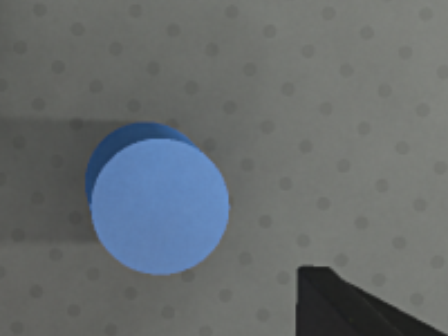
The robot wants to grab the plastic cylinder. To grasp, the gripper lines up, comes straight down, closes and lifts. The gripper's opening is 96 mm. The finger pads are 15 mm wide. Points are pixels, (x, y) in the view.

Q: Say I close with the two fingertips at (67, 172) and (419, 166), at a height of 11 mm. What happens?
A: It's held firmly, and lifts cleanly.
